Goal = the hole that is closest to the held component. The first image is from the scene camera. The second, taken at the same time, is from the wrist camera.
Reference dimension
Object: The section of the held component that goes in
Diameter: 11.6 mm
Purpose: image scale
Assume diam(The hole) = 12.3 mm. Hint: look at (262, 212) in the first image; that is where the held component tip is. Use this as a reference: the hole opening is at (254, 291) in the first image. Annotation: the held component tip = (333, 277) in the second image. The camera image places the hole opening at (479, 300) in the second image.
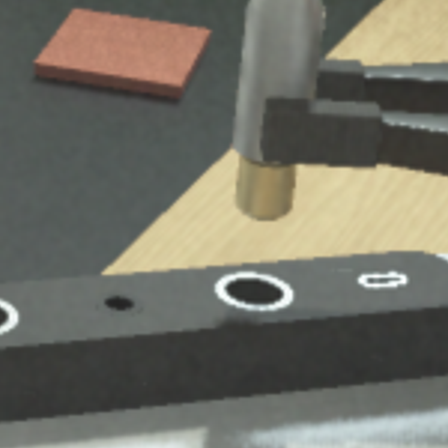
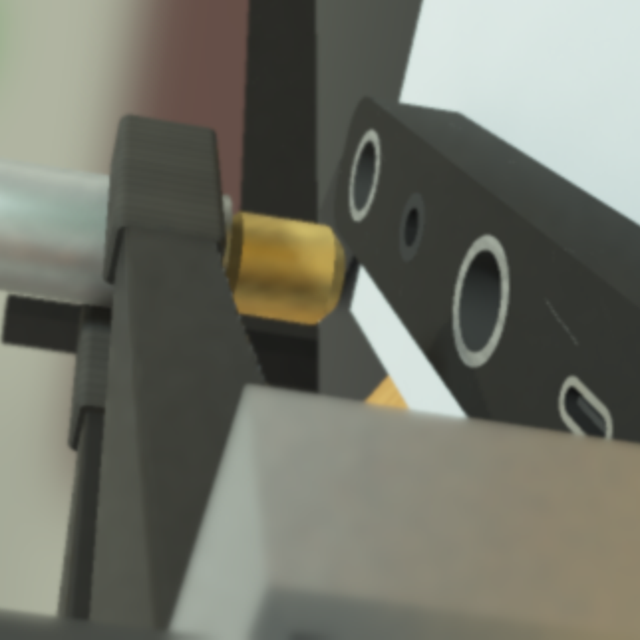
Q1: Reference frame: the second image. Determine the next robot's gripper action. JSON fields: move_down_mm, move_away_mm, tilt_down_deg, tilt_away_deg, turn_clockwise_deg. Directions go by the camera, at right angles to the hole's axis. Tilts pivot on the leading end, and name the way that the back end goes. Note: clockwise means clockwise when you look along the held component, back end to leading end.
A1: {"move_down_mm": 0.1, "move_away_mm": -0.2, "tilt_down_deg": 0, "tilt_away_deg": 0, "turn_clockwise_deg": 0}
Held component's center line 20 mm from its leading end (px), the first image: (273, 119)
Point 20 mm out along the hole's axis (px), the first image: (264, 202)
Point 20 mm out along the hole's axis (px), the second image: (314, 275)
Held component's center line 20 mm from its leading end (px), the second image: (166, 250)
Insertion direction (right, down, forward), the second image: [0.99, 0.16, 0.07]
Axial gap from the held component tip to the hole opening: 18 mm
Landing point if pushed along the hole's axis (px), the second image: (479, 299)
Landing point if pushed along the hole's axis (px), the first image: (253, 291)
